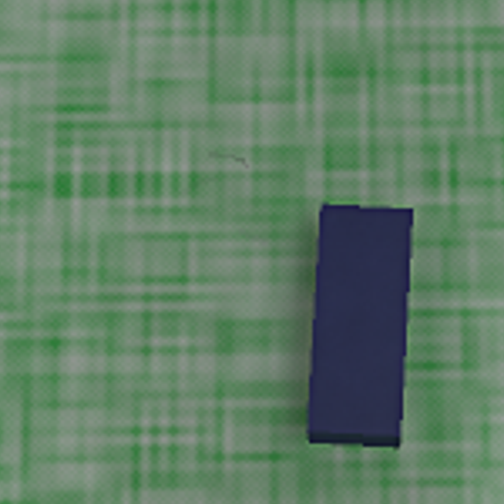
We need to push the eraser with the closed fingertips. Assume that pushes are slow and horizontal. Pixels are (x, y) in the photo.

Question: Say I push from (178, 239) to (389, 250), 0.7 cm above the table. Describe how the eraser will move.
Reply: It slides, and turns clockwise by about 40° (seen from above).
